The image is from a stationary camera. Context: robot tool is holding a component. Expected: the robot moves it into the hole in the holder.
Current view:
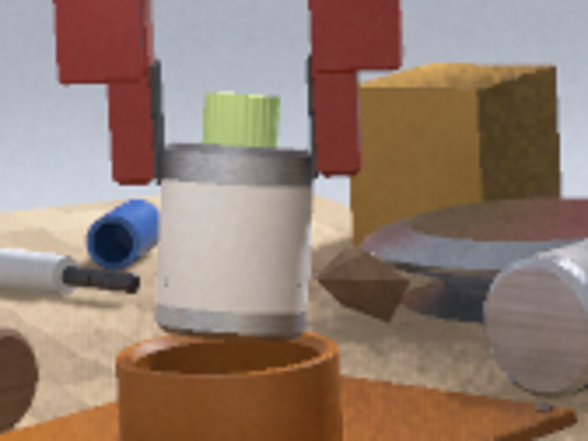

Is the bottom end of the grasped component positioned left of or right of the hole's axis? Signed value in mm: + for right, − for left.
0.9

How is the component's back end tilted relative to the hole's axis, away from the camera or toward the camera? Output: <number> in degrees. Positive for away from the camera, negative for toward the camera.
6

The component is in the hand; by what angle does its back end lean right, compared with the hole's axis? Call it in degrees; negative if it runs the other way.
6

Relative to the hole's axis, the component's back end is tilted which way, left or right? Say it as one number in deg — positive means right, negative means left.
6

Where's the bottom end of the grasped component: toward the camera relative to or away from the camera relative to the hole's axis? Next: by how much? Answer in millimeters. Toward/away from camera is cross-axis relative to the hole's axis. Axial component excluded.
Can't tell exactly from this view: probably between 2.0 mm toward and 15.0 mm away. A closer look or another angle would help.

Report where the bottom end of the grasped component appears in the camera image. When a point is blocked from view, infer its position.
(229, 333)

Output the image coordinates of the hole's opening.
(226, 351)

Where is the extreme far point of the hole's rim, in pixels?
(225, 332)

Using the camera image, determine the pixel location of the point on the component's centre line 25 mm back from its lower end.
(235, 228)

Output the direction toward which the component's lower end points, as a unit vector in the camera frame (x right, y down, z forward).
[-0.06, 1.00, -0.04]

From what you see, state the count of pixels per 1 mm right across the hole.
4.2

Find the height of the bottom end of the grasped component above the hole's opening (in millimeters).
3.7 mm

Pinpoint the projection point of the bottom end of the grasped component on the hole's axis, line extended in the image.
(225, 335)

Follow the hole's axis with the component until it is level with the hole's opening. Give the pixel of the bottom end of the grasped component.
(230, 349)
